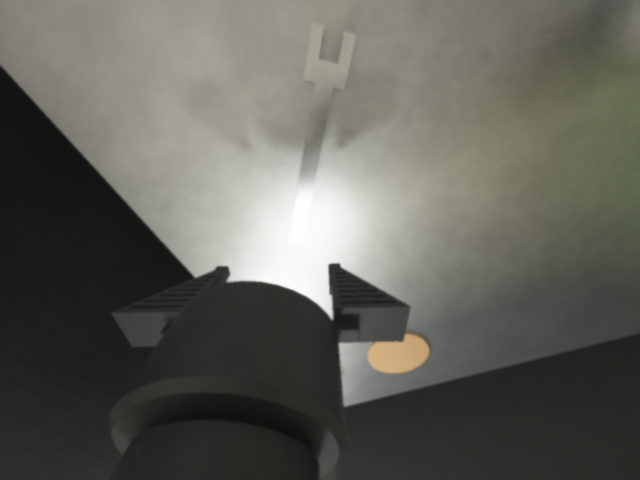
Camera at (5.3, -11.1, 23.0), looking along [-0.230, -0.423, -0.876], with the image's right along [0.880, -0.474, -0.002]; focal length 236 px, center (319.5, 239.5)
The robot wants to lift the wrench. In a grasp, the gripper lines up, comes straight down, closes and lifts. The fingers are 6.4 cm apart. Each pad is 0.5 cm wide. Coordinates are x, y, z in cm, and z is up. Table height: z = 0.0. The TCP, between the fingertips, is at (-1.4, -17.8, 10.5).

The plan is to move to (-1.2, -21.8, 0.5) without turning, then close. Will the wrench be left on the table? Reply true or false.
true
